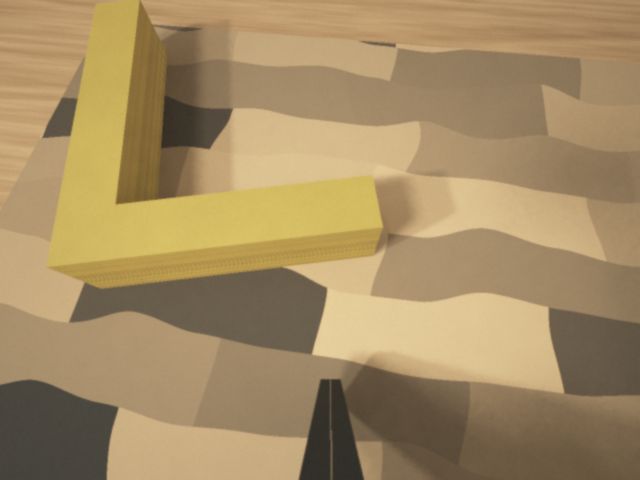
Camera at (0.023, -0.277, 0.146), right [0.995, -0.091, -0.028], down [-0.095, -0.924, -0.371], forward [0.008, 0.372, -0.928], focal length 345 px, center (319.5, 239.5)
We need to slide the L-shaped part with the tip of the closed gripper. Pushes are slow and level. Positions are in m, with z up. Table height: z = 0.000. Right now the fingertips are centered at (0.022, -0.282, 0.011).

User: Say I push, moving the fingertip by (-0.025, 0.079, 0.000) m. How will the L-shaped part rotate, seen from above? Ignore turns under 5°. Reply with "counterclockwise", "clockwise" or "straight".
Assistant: counterclockwise

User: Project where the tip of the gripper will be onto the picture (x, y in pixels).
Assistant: (255, 204)
